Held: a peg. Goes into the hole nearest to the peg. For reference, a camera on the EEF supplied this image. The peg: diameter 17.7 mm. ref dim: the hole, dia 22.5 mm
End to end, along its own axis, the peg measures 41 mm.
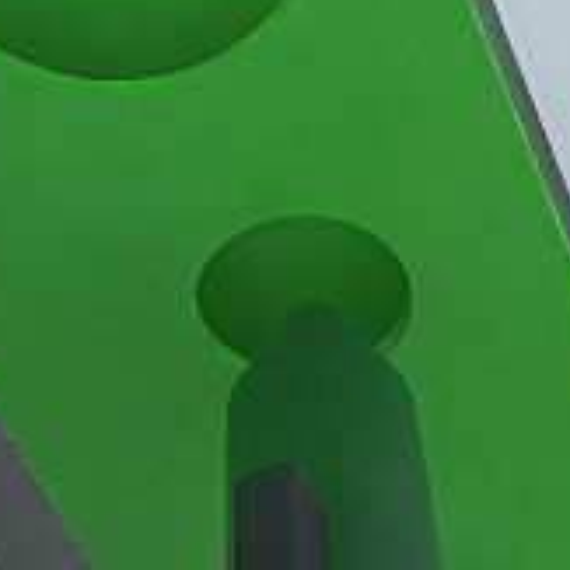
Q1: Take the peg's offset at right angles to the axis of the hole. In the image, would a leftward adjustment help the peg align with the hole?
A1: Yes

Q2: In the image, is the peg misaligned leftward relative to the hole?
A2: No

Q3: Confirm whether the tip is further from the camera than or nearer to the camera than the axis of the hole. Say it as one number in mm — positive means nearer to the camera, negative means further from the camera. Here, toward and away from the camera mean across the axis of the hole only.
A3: -2.0

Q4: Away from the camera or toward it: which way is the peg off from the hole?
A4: away

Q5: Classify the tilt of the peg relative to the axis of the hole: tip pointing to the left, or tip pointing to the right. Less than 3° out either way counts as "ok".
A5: ok
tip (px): (312, 321)
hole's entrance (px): (303, 304)
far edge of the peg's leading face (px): (314, 340)
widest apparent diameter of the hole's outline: 218 px
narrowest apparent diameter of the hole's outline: 172 px
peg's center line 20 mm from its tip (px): (329, 517)
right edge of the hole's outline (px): (412, 297)
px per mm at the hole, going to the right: 9.7

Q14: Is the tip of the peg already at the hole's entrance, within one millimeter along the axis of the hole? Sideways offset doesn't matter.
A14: yes
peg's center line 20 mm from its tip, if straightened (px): (329, 518)
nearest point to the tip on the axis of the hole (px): (303, 306)
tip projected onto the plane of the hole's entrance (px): (312, 319)
